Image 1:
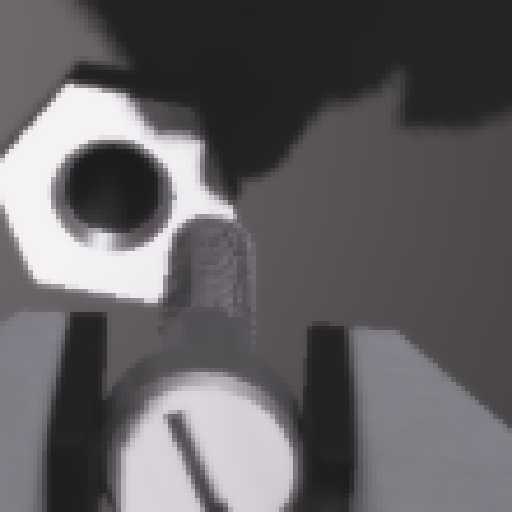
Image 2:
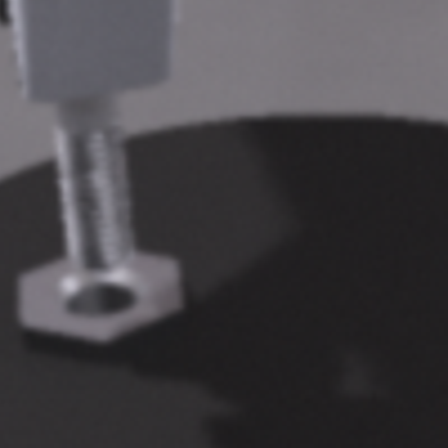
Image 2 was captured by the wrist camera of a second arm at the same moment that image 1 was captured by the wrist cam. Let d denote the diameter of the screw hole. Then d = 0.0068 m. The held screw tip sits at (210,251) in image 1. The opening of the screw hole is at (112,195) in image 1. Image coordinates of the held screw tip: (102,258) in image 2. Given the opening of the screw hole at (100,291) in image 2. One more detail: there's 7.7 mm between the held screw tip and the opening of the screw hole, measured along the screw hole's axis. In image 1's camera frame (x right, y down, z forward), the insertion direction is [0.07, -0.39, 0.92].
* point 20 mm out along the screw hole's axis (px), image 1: (91,326)
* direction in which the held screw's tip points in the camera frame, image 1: [0.06, -0.38, 0.92]
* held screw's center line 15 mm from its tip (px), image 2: (87,111)
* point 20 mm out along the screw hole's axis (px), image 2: (79,103)
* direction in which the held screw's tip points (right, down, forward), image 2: [0.07, 0.88, 0.46]
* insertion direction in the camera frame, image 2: [0.08, 0.89, 0.46]
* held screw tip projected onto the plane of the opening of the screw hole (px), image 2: (110,330)
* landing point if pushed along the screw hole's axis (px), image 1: (212,204)
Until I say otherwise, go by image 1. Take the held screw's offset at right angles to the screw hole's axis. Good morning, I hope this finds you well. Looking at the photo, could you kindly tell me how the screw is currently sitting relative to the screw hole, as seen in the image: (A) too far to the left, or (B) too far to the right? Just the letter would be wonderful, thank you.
B
